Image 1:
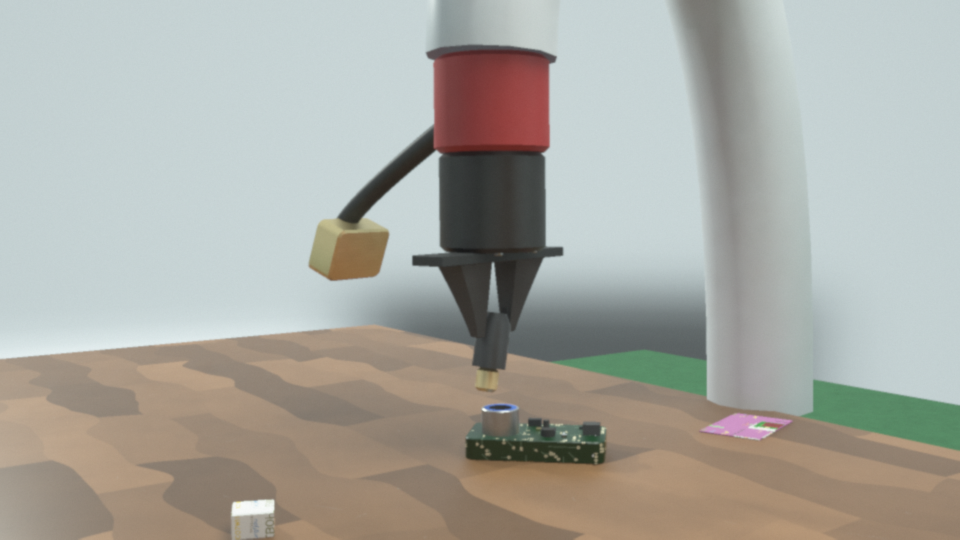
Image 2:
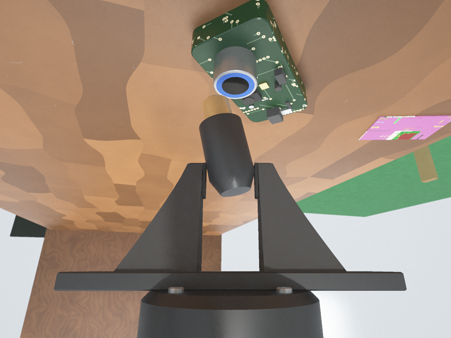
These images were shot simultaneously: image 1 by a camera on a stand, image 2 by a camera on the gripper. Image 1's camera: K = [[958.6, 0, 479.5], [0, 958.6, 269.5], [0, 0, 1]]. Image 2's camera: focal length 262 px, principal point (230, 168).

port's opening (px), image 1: (500, 407)
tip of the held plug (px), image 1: (485, 391)
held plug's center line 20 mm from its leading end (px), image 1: (489, 357)
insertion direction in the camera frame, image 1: [0.01, 1.00, 0.07]
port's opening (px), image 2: (235, 86)
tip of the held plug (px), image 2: (214, 100)
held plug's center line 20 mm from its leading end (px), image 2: (223, 136)
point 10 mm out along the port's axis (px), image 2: (235, 102)
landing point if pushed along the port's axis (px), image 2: (215, 81)
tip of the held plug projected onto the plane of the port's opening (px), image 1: (485, 409)
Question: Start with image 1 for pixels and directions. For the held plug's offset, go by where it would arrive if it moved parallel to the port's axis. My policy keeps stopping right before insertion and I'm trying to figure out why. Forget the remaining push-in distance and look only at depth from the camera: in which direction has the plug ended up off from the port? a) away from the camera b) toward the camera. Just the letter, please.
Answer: b
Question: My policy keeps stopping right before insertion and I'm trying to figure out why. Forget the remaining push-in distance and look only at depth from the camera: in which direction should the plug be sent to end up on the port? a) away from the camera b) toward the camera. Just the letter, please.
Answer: a
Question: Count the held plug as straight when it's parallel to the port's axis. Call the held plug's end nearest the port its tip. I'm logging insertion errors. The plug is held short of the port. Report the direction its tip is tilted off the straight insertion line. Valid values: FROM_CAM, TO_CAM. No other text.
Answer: TO_CAM
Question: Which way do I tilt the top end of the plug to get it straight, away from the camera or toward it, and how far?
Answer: Toward the camera, 9 degrees
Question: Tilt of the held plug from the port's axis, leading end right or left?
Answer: left
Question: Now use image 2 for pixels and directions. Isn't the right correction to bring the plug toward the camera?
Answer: No
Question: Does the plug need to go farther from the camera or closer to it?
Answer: Farther from the camera, by 3.1 mm.
